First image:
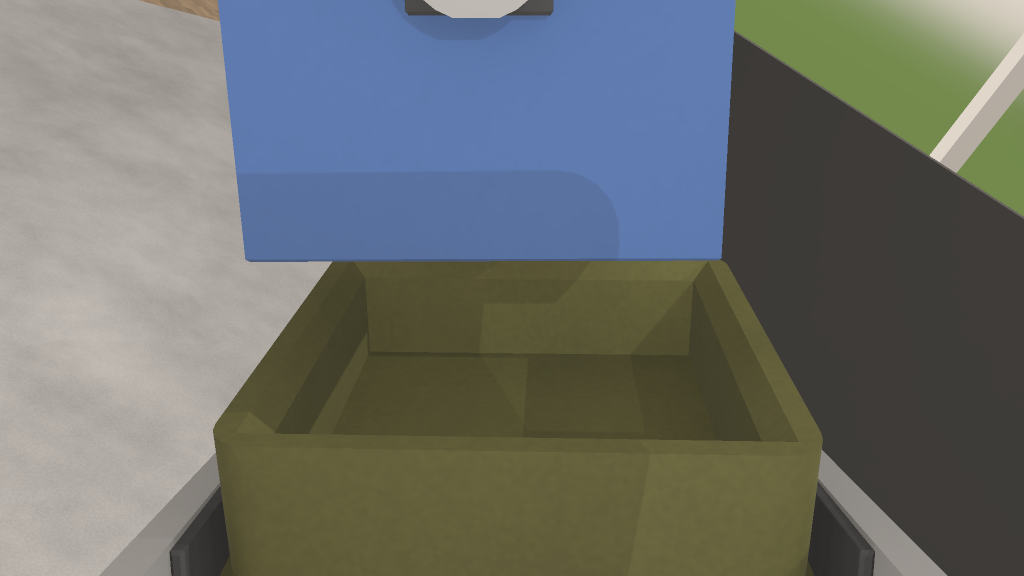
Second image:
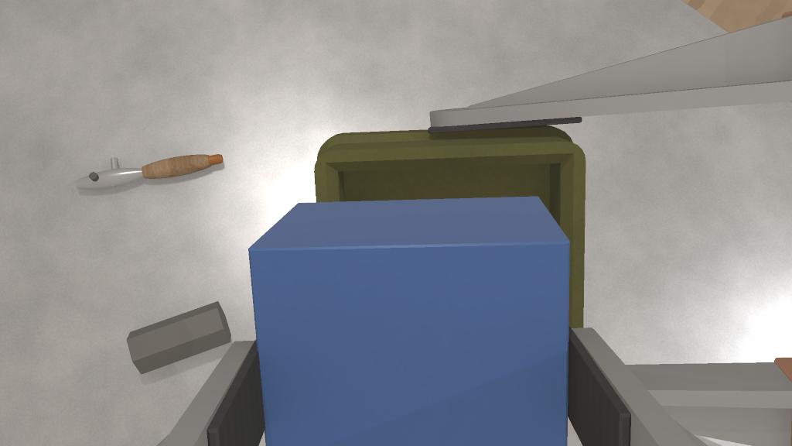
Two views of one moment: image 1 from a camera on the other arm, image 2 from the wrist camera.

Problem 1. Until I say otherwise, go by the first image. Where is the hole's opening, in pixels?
[522, 328]
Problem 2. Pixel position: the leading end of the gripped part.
[495, 210]
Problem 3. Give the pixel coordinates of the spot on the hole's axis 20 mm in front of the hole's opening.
[521, 138]
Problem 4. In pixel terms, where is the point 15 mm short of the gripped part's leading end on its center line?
[492, 66]
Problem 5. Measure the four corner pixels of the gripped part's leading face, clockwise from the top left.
[245, 262], [347, 177], [665, 175], [721, 261]
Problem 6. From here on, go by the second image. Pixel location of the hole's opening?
[452, 277]
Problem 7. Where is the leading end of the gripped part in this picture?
[420, 313]
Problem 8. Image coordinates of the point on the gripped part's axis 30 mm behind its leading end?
[412, 389]
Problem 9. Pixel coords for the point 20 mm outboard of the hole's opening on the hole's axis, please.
[459, 312]
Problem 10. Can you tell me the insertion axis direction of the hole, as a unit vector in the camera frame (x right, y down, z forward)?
[0.02, -0.20, 0.98]
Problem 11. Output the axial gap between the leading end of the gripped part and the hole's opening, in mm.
11.0 mm
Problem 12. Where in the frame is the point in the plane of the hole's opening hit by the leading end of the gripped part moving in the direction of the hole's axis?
[419, 294]
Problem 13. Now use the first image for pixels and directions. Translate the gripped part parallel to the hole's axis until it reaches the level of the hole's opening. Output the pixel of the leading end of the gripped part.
[496, 306]
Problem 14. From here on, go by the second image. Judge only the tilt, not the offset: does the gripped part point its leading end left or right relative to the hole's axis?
Right
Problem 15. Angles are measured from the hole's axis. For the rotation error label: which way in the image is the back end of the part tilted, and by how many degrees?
Left, 3°
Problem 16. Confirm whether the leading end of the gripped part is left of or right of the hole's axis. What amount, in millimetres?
Left, 6.5 mm
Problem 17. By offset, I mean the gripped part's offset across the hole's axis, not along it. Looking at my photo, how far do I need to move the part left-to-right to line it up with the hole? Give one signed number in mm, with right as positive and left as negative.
+6.5 mm
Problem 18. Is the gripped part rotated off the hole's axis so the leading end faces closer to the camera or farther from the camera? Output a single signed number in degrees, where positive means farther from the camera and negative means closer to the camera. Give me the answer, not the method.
0
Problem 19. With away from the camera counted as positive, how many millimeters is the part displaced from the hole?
2.5 mm
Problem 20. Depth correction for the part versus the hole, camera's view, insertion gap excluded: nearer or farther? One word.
nearer
